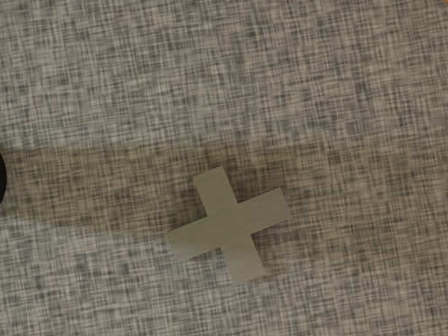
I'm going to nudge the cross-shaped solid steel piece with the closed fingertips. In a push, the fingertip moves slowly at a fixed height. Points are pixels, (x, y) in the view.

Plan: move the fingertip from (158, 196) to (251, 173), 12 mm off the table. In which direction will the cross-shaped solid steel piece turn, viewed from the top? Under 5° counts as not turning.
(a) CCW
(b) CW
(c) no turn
b
